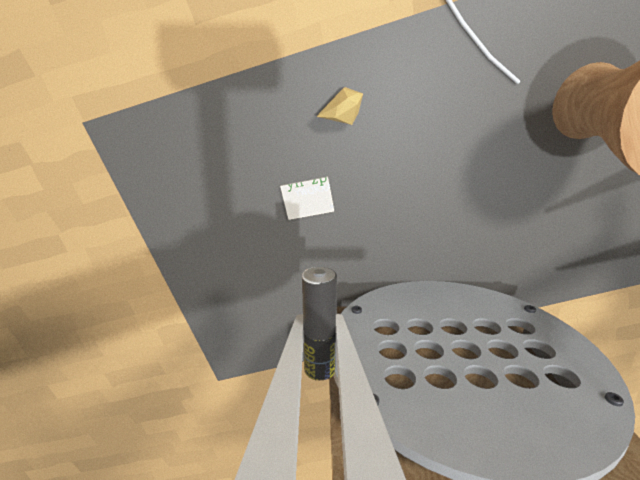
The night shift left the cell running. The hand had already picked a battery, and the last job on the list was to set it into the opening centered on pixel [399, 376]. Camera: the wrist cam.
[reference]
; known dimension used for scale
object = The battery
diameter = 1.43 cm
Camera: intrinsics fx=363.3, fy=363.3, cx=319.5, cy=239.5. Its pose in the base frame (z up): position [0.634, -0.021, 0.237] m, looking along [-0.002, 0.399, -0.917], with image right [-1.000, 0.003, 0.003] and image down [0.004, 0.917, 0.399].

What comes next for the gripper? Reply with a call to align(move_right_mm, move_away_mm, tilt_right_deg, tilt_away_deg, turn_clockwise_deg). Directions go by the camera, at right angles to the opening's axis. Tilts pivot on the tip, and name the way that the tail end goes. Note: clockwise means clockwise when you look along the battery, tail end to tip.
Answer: align(38.3, 16.7, 0, 0, 0)
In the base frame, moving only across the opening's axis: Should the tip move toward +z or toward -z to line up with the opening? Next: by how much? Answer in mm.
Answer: 11 mm -z
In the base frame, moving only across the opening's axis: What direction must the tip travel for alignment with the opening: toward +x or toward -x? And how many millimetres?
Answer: 40 mm -x
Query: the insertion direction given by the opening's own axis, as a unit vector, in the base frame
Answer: [0.00, 1.00, 0.00]
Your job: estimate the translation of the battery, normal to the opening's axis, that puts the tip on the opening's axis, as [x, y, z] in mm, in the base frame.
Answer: [-40.4, 0.0, -10.8]
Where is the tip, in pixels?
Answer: (319, 369)
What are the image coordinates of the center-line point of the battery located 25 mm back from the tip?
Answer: (319, 325)
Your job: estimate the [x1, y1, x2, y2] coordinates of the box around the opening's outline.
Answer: [383, 365, 416, 389]
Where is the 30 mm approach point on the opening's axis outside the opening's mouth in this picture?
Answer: (405, 328)
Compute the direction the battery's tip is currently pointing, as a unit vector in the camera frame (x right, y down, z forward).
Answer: [0.00, 0.92, 0.40]
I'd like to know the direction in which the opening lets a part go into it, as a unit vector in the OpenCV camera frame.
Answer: [0.00, 0.92, 0.40]
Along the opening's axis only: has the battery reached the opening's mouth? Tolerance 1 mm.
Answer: no
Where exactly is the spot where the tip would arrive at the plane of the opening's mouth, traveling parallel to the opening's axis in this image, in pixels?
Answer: (319, 394)
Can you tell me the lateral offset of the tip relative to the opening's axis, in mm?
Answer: 42
